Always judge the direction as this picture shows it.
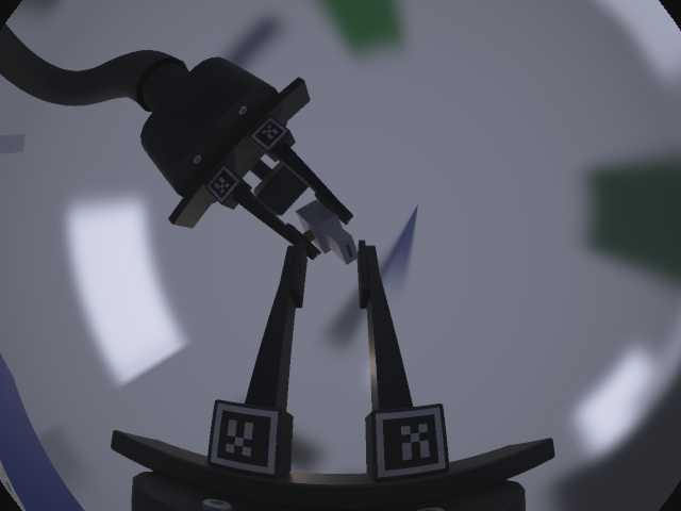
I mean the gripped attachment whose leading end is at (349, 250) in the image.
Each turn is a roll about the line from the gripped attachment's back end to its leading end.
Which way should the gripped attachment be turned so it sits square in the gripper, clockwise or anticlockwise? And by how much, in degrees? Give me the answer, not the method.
anticlockwise, 20 degrees
